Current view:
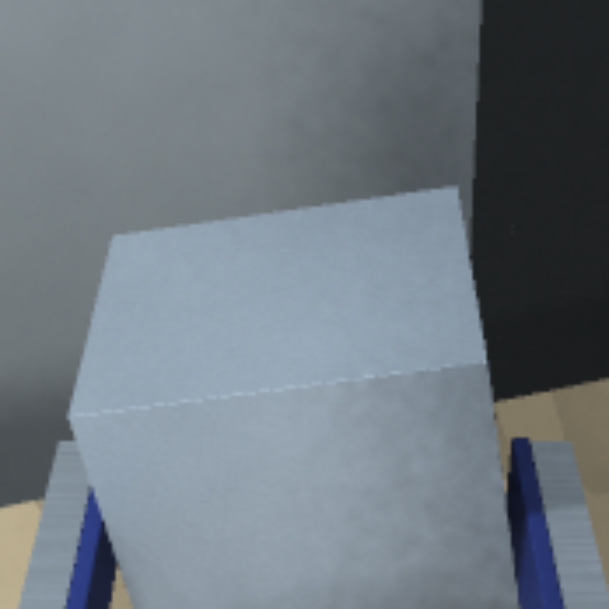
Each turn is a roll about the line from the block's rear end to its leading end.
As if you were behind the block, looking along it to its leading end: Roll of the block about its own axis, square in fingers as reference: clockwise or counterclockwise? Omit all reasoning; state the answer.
counterclockwise
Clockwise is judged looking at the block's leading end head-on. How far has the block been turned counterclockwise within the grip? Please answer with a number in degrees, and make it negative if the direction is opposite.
-10
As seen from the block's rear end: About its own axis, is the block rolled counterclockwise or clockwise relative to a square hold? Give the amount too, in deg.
10 deg counterclockwise
